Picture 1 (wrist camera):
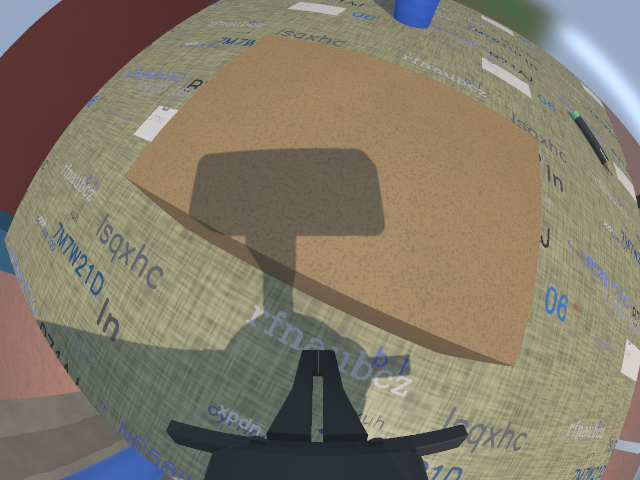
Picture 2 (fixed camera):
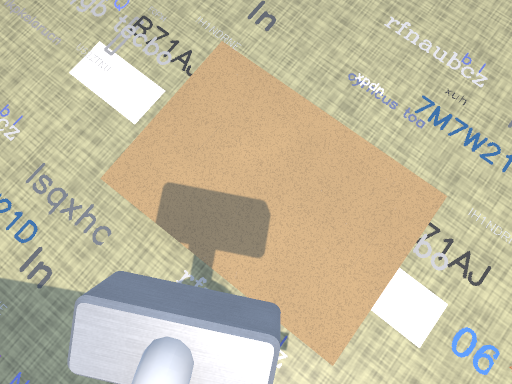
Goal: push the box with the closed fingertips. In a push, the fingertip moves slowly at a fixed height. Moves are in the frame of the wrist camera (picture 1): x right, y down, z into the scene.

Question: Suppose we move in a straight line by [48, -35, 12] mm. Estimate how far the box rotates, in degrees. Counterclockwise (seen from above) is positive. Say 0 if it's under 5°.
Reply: 20

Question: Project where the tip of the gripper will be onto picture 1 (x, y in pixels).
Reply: [411, 276]

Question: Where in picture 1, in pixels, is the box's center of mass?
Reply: [355, 175]

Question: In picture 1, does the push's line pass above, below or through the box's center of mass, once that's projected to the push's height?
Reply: Below it
